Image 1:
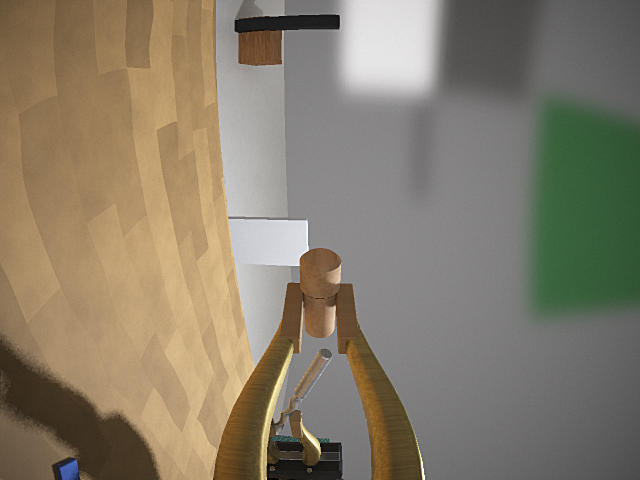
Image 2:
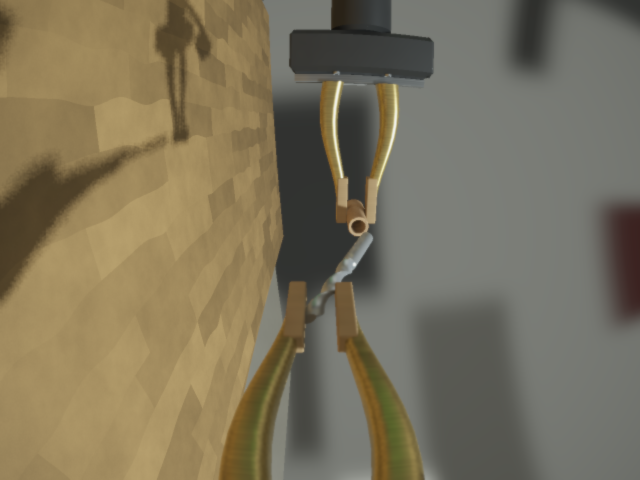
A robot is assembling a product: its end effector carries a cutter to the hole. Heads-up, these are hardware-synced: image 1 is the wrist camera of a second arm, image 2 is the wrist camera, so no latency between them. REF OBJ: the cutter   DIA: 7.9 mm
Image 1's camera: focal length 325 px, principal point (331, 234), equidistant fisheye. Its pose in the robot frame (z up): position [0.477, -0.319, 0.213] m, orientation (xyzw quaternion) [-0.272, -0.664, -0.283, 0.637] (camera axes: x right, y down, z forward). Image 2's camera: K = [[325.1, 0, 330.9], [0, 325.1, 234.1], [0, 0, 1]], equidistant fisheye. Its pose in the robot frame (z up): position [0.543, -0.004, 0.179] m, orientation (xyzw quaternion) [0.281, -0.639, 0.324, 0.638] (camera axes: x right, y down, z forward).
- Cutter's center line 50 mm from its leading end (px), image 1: (295, 400)
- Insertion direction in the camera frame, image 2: [-0.03, -0.38, 0.93]
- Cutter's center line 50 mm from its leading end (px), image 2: (343, 271)
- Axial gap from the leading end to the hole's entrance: 19 mm

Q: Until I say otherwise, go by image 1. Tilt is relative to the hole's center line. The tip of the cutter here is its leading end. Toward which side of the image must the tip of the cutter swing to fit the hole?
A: Left
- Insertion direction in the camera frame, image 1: [0.03, -0.87, -0.49]

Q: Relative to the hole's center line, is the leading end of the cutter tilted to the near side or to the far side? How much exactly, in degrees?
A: Far side, 1.3 deg
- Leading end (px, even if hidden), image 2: (367, 237)
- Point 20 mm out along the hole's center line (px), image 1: (319, 354)
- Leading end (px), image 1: (326, 353)
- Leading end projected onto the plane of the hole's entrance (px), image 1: (327, 328)

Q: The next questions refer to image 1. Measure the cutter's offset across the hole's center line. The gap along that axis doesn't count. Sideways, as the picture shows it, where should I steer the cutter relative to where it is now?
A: Further left

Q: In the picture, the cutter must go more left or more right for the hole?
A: More left
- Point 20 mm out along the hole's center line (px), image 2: (361, 238)
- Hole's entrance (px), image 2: (358, 226)
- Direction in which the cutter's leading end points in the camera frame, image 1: [0.39, -0.82, -0.43]
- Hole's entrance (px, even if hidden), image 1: (319, 327)
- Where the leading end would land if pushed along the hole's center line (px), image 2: (363, 226)

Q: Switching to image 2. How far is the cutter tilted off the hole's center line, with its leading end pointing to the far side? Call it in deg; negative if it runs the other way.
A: 8.2

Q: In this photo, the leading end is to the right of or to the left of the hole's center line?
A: Right
